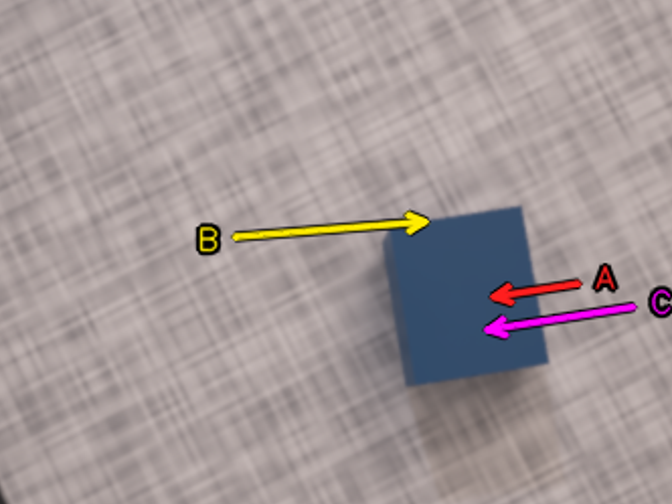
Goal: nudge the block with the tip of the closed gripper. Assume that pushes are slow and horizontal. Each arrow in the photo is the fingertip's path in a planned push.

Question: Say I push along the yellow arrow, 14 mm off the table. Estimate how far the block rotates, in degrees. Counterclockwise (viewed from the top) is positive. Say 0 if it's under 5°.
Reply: -24

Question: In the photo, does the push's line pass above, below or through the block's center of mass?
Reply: Above it

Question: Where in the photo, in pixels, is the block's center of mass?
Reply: (461, 300)

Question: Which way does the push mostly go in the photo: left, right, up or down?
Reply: right

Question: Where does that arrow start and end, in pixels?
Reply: From (235, 236) to (425, 221)
